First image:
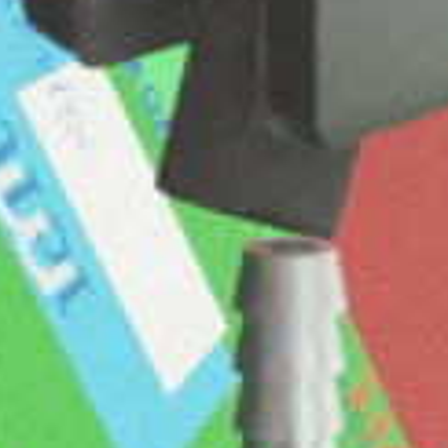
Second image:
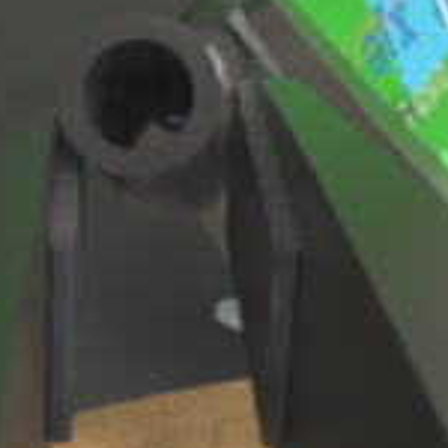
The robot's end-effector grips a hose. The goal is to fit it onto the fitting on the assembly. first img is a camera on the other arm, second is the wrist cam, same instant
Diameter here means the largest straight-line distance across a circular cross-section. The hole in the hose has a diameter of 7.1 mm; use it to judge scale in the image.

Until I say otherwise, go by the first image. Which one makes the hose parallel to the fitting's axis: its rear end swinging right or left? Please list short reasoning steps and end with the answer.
Leading end at (243, 215)
10 mm back along its center line: (292, 30)
If it were straight, that would be at (243, 22)
The difference has a component of 49.8 px right
At about 18.9 px/mm, that's 49.8 / 18.9 = 2.6 mm
Its rear end leans asin(2.6 / 10) = 15° that way, so its leading end points left
Final answer: Left
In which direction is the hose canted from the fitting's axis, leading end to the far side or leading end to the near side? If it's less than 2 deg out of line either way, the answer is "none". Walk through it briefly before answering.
If it were straight, the hose would be seen about 78° from end-on
It's seen about 93° from end-on
Its rear end leans 93 - 78 = 15° to the far side, so its leading end points to the near side
Final answer: Near side
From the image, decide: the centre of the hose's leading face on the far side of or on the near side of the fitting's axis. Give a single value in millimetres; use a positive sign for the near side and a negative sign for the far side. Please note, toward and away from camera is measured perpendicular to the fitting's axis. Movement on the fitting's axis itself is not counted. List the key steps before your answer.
The first image: leading end at (243, 215), fitting at (289, 246)
The second image: leading end at (175, 157), fitting at (178, 104)
Let g be the gap along the axis, d the offset away from the first image's camera, and s the offset to the right in the first image
s ≈ -2.6 mm
In the first image it looks 1.6 mm out along the axis: 0.97 g + 0.23 d = 1.6
In the second image it looks 2.0 mm across the axis (right is positive): -0.93 d + 0.37 s = 2.0
Solving: g = 2.4 mm, d = -3.2 mm
Final answer: +3.2
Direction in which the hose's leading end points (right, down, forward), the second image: [0.10, 0.12, 0.99]
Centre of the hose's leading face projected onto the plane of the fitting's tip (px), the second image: (178, 150)
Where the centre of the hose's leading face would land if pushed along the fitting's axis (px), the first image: (243, 259)
